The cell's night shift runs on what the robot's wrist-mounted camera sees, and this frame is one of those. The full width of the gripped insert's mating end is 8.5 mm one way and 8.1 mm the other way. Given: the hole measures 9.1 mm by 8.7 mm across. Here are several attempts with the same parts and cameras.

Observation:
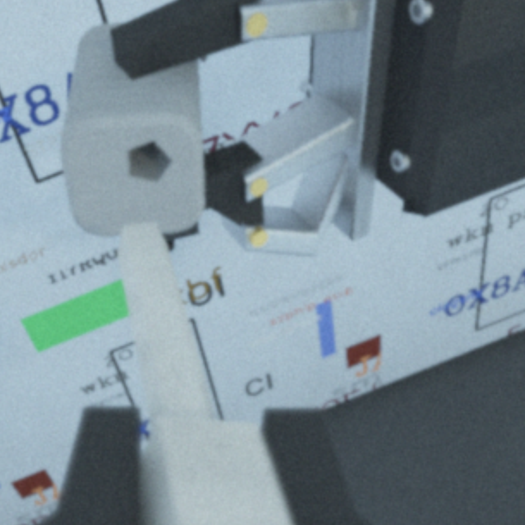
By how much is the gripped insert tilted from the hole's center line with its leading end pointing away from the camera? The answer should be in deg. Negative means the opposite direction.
5
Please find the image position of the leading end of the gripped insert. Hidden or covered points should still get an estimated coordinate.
[141, 241]
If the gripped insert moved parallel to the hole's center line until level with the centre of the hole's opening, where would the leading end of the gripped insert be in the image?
[145, 149]
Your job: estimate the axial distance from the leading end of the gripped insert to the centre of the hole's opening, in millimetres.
29.1

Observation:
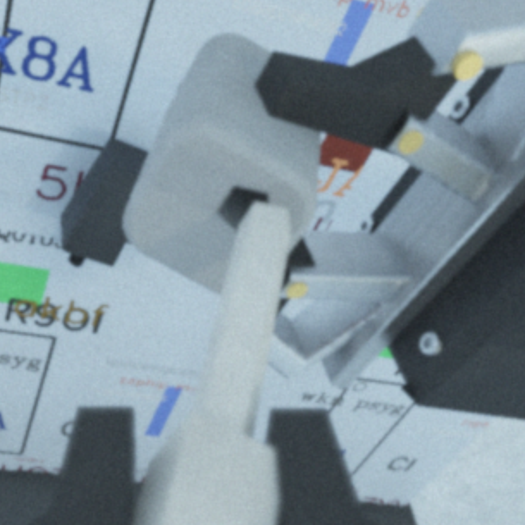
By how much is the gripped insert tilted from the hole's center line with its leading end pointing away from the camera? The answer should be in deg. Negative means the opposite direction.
-6
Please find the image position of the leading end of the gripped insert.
[267, 221]
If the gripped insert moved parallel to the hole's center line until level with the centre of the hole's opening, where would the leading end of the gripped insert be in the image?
[267, 216]
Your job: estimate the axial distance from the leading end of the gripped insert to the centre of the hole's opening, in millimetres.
1.6
